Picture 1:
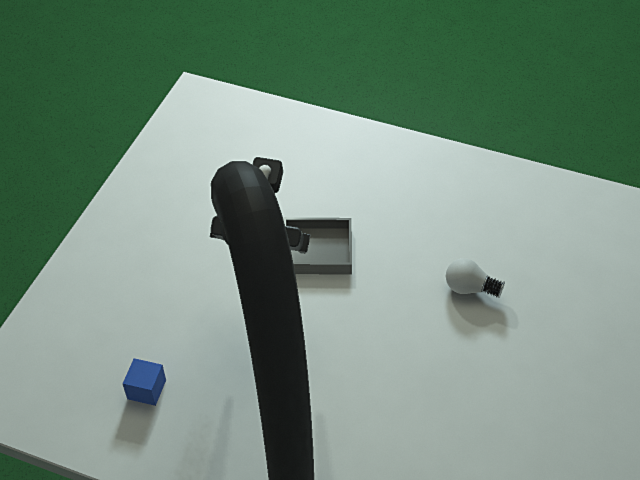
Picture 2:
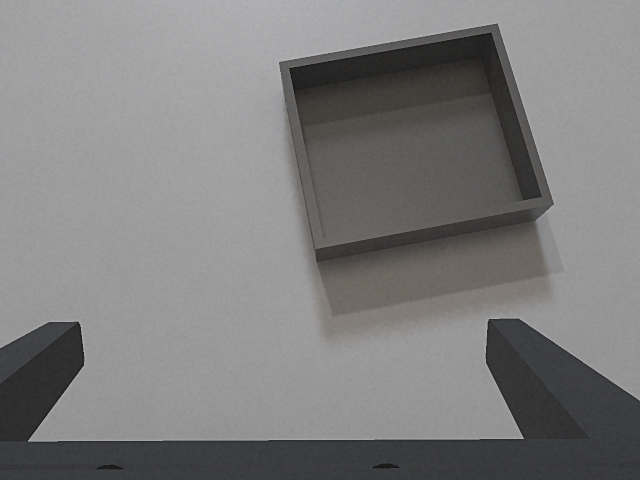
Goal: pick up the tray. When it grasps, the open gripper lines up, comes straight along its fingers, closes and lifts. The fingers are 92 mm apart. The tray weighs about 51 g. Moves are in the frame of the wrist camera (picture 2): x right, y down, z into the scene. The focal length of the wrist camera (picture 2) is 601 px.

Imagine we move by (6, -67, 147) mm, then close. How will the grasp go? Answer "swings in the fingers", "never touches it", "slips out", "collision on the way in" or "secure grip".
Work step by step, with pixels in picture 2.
Open fingertips: (219, 148) and (413, 146)
Their height above the table: 0 mm
Way in: a finger hits the tray at (426, 155).
Answer: collision on the way in
